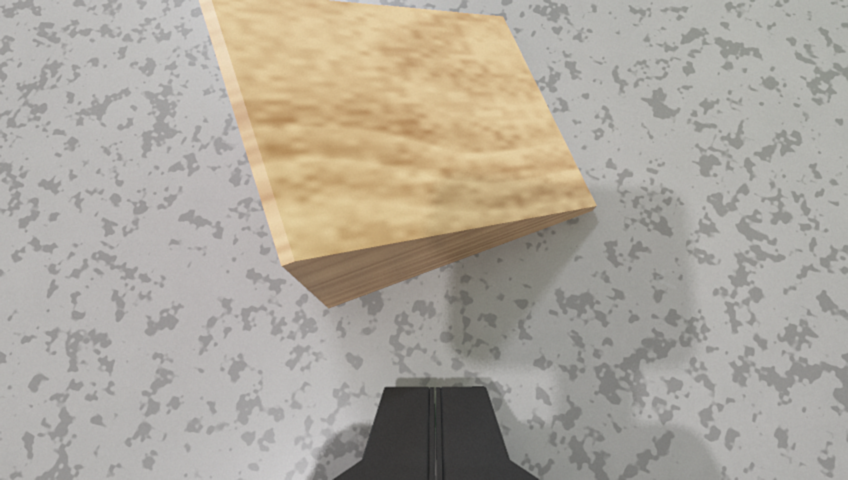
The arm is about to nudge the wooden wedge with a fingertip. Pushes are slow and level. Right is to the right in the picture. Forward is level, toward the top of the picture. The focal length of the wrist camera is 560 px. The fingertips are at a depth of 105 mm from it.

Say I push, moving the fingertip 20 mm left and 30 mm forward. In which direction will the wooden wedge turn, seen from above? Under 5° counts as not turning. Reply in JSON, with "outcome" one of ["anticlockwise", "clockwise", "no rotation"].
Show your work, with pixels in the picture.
The push goes from (435, 415) to (337, 258).
In the picture, it goes mostly up.
The center of mass is at (380, 143). Projected to the push's height, it's at (383, 159).
The push's line passes left of the center of mass.
Pushing up, left of the center of mass, turns it clockwise.
Answer: {"outcome": "clockwise"}
